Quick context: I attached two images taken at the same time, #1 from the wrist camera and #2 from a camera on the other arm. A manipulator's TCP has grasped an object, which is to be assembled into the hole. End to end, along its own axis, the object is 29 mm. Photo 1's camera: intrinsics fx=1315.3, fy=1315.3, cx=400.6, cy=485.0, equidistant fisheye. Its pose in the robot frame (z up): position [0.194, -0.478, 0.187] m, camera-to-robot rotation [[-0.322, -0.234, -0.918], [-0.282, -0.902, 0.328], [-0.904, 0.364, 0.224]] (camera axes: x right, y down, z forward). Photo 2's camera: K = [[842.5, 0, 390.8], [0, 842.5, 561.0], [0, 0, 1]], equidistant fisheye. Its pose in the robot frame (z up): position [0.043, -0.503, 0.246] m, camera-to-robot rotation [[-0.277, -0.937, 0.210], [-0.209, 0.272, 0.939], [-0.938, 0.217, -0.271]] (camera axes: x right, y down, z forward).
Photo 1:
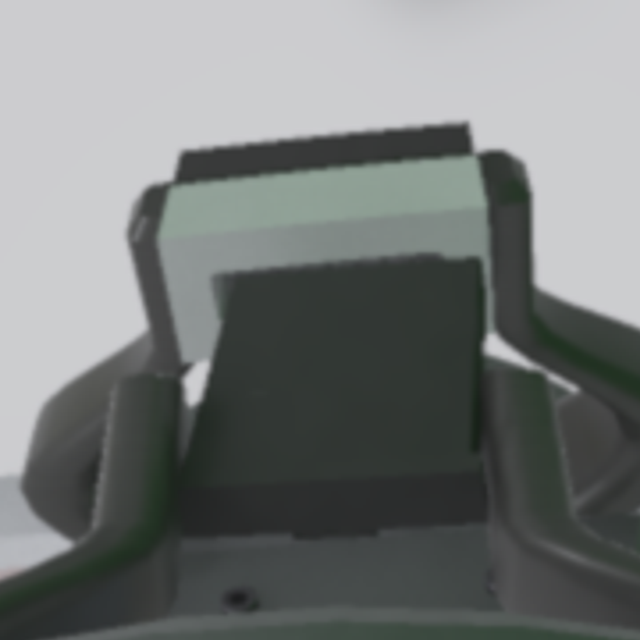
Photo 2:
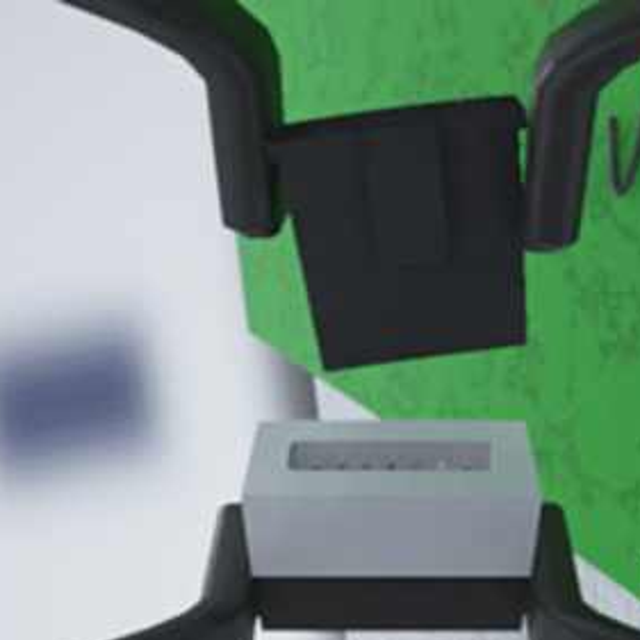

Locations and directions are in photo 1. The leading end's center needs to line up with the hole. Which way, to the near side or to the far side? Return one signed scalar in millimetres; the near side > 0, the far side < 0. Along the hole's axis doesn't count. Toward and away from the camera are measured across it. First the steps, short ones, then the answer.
Photo 1: leading end at [360, 287], hole at [329, 287]
Photo 2: leading end at [423, 346], hole at [391, 455]
Let g be the gap along the axis, d the offset away from photo 1's camera, and s the offset to the right in photo 1
s ≈ 3.1 mm
In photo 1 it looks 0.0 mm out along the axis: 0.5 g + 0.86 d - 0.02 s = 0.0
In photo 2 it looks 12.8 mm out along the axis: 0.82 g - 0.57 d - 0.06 s = 12.8
Solving: g = 11.3 mm, d = -6.5 mm
So: -6.5
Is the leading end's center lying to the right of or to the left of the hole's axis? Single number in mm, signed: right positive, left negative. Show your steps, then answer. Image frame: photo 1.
Leading end at [360, 287], hole at [329, 287]
Gap along the axis ≈ 11.3 mm
Pushed straight in, it lands at [359, 232]
Its miss has a component of 29.8 px right
Scale that way ≈ 9.63 px/mm
Offset = 29.8 / 9.63 = 3.1 mm
So: +3.1
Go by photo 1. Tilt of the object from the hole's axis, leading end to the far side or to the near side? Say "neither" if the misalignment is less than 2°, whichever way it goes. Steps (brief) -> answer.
If it were straight, the object would be seen about 30° from end-on
It's seen about 38° from end-on
Its tail end leans 38 - 30 = 8° to the far side, so its leading end points to the near side
So: near side
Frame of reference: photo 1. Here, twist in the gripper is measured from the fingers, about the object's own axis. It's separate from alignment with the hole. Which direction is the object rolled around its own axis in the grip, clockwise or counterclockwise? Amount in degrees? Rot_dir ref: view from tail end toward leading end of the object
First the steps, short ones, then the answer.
Across its leading end, its midline runs from [239, 298] to [485, 277]
Square in the fingers, that would run from [236, 280] to [485, 295]
So it's rolled about 10° counterclockwise
So: 10° counterclockwise
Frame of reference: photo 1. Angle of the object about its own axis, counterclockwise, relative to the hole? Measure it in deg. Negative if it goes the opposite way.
+4
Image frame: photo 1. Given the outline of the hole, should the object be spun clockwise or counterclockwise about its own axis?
clockwise
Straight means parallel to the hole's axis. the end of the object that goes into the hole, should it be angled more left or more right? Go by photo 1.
left
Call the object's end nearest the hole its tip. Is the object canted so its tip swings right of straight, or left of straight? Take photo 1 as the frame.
Right
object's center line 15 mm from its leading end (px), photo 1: [343, 391]
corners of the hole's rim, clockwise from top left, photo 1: [209, 273], [443, 250], [447, 301], [218, 323]
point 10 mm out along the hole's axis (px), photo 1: [328, 337]
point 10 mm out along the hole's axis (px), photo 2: [391, 382]
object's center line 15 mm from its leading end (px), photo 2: [409, 233]
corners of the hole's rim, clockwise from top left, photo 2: [290, 441], [491, 441], [496, 470], [285, 470]
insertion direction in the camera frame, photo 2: [0.00, 0.74, 0.67]
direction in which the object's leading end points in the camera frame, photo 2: [0.12, 0.66, 0.74]
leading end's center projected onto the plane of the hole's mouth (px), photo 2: [421, 426]
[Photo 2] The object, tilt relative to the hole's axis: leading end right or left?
right
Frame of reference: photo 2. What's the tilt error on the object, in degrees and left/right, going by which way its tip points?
7° right
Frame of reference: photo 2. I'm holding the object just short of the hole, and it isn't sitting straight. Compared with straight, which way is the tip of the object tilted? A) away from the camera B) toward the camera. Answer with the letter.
A
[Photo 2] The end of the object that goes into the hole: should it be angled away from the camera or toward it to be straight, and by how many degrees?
Toward the camera, 7°
